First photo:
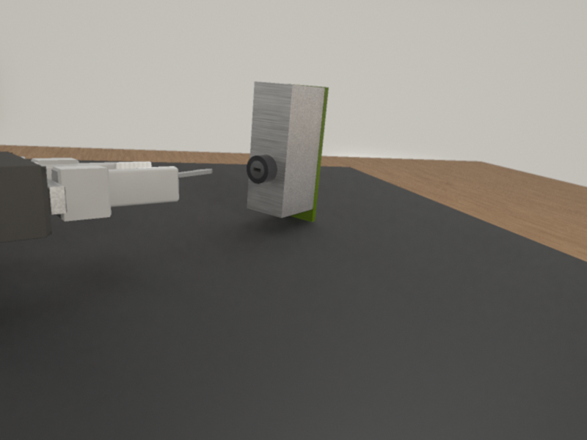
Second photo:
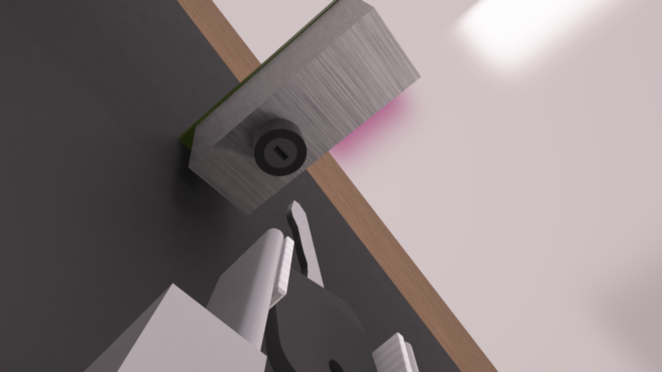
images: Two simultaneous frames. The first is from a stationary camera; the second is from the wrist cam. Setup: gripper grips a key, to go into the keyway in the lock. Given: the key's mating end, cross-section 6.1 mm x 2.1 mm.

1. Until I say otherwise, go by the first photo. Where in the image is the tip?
[211, 170]
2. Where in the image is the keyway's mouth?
[257, 169]
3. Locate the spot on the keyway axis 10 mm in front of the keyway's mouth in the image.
[247, 171]
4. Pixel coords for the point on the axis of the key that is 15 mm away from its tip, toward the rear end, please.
[192, 173]
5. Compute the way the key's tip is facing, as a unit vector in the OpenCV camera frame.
[0.58, -0.18, 0.79]
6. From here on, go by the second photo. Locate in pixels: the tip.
[293, 204]
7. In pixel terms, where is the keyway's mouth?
[280, 153]
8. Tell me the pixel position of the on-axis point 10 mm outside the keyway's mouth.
[283, 166]
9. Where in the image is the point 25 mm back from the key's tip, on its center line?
[306, 262]
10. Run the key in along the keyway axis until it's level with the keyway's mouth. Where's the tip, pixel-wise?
[281, 144]
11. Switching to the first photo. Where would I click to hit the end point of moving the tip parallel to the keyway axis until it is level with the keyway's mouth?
[254, 165]
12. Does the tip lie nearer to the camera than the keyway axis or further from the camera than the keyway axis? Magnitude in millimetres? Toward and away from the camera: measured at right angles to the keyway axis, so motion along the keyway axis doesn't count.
further, 1.9 mm
